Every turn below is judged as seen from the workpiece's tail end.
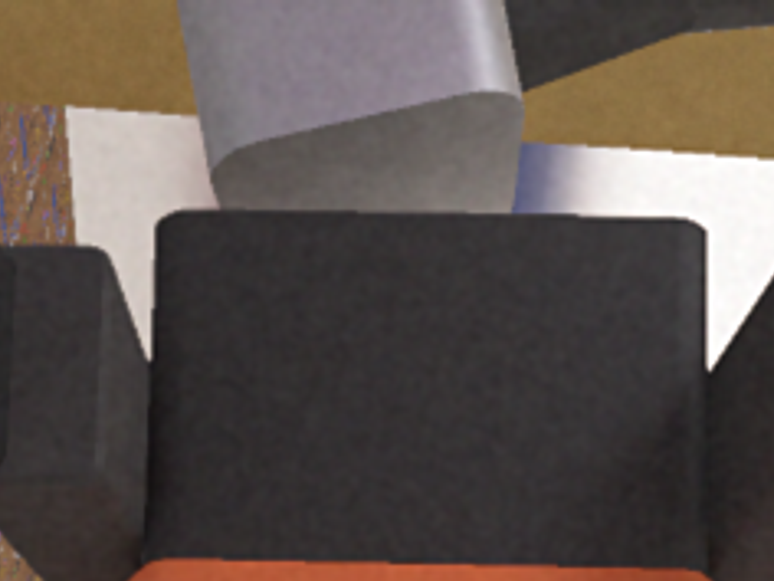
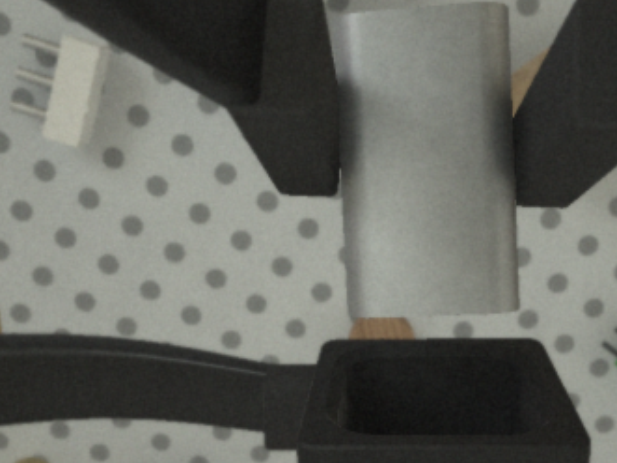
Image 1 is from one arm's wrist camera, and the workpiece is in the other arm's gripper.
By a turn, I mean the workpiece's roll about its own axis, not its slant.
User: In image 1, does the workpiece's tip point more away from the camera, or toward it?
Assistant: toward
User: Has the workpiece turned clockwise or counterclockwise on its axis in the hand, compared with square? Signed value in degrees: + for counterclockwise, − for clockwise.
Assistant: -5
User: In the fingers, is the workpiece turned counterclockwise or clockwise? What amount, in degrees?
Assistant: clockwise, 5 degrees
